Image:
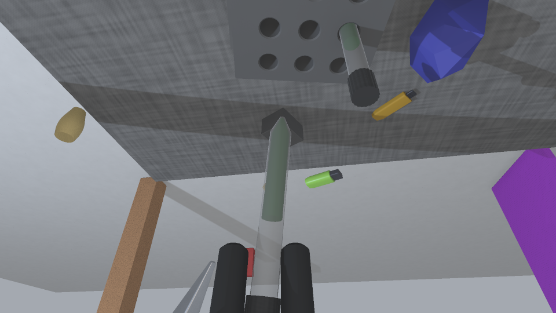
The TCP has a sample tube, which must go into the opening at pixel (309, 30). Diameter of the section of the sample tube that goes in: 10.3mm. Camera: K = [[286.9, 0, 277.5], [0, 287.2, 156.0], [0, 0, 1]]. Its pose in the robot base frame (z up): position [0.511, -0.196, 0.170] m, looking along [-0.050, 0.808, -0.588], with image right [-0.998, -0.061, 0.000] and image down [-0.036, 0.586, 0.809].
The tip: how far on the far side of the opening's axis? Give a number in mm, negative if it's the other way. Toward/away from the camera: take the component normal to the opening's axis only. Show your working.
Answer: Tip at (282, 118), opening at (309, 30)
Gap along the axis ≈ 50.6 mm
Pushed straight in, it lands at (281, 57)
Its miss has a component of 23.5 px further from the camera
Scale that way ≈ 1.54 px/mm
Offset = 23.5 / 1.54 = 15.3 mm
Answer: 15.3
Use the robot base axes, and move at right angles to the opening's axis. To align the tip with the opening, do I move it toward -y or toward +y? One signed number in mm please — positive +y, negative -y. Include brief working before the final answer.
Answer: Move to the right ≈ 17.3 mm, along [-0.99, -0.16, 0.00]
Move further from the camera ≈ -15.2 mm, along [-0.16, 0.99, 0.00]
y: 17.3 × -0.16 + -15.2 × 0.99 = -17.8 mm
Answer: -17.8
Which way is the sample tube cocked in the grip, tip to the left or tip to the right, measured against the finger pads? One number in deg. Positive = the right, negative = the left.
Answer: 5
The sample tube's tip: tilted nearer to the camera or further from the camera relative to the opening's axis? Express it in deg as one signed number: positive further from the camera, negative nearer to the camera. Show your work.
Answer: If it were straight, the sample tube would be seen about 46° from end-on
It's seen about 53° from end-on
Its rear end leans 53 - 46 = 7° further from the camera, so its tip points nearer to the camera
Answer: -7
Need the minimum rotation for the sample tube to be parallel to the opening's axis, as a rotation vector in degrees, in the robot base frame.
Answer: [7, -5, 0]
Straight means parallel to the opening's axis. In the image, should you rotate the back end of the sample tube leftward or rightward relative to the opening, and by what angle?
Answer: Rightward, 6°
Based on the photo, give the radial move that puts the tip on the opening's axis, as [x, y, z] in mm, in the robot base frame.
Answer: [-14.5, -17.8, 0.0]
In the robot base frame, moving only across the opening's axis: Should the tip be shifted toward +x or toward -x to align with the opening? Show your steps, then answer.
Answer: Move to the right ≈ 17.3 mm, along [-0.99, -0.16, 0.00]
Move further from the camera ≈ -15.2 mm, along [-0.16, 0.99, 0.00]
x: 17.3 × -0.99 + -15.2 × -0.16 = -14.7 mm
Answer: -x
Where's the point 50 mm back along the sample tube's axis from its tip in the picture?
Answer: (272, 213)
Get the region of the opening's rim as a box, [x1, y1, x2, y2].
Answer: [299, 21, 319, 40]
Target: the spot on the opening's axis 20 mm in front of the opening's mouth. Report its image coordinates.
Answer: (312, 52)
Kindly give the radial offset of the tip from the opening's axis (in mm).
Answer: 23.0 mm
